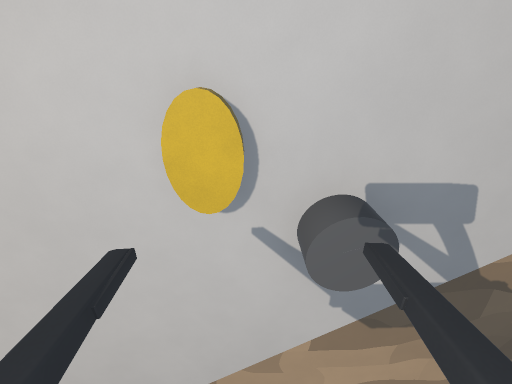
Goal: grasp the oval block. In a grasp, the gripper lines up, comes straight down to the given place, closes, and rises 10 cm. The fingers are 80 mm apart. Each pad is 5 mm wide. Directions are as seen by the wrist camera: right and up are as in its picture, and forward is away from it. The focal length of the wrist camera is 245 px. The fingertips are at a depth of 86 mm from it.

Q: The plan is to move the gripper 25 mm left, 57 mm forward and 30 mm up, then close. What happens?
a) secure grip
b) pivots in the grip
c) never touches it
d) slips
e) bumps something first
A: a

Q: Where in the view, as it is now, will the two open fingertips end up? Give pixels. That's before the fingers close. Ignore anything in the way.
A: [141, 176] and [278, 174]
